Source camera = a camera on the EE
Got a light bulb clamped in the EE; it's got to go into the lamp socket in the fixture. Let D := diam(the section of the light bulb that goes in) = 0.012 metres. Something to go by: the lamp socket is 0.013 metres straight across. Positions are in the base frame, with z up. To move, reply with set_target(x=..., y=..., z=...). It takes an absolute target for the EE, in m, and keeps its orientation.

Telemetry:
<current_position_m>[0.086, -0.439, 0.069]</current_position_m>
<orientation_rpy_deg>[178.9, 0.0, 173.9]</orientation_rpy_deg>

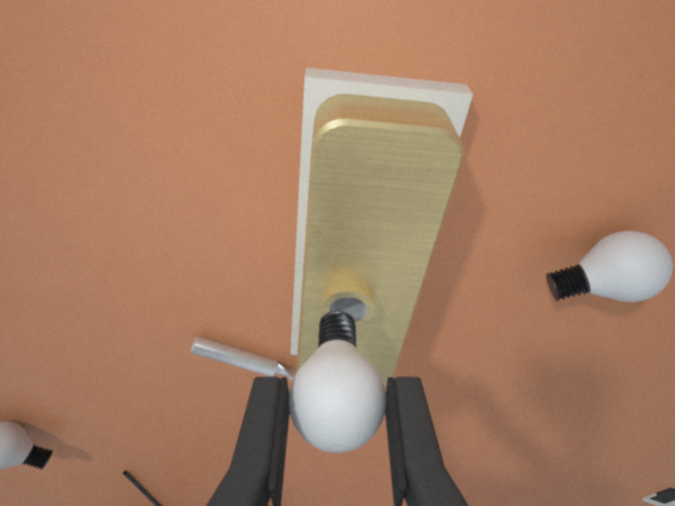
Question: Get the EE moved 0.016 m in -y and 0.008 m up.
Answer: set_target(x=0.086, y=-0.455, z=0.077)
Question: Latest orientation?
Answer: [178.9, 0.0, 173.9]
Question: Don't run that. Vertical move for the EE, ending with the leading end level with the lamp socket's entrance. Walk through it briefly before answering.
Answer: Now at [0.086, -0.439, 0.069]
Move by [0.000, 0.000, -0.008]
x: 0.086 + 0.000 = 0.086
y: -0.439 + 0.000 = -0.439
z: 0.069 - 0.008 = 0.061
=> set_target(x=0.086, y=-0.439, z=0.061)
